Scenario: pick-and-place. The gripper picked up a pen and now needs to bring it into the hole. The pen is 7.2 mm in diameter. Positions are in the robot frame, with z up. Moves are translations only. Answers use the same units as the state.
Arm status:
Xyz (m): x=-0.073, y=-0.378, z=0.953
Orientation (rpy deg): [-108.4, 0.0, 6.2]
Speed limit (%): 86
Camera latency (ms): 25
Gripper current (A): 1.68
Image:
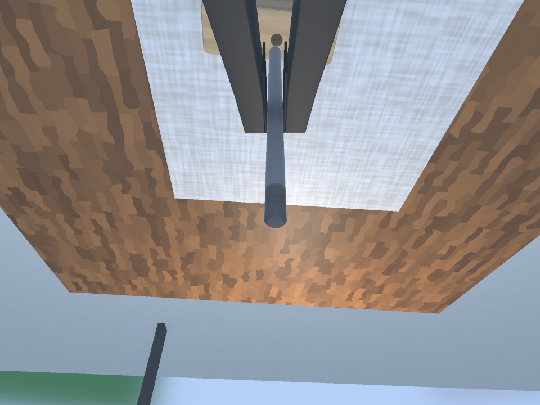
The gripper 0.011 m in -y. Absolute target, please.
x=-0.073, y=-0.389, z=0.953

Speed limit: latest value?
86%
